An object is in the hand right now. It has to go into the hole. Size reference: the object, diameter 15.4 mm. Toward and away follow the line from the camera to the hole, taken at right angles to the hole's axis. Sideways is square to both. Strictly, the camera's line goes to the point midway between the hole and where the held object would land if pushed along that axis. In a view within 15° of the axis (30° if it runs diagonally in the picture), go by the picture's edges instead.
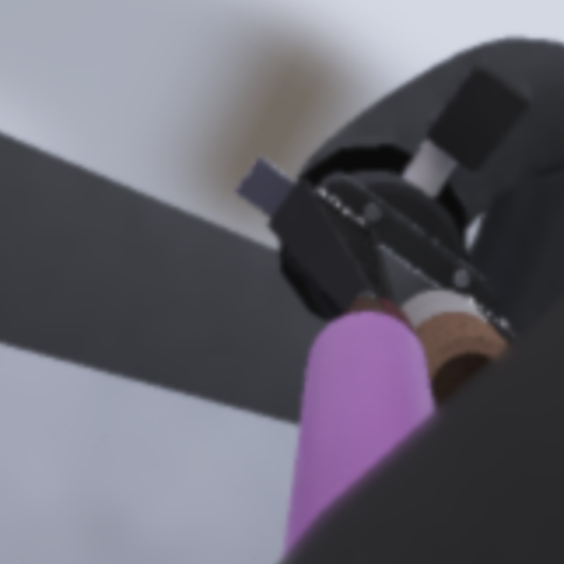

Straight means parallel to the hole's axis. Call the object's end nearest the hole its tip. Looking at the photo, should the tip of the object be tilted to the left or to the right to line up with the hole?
To the left.
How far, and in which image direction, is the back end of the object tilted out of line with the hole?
6° to the left
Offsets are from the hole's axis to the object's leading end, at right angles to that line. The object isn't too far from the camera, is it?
No, it isn't.
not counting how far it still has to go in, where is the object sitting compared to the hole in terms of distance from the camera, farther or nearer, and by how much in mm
nearer, 28.9 mm
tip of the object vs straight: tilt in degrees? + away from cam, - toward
-3°
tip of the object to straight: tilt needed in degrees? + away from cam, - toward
+3°
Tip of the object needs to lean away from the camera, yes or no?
Yes
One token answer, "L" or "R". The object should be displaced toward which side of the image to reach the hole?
R
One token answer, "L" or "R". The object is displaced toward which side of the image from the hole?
L
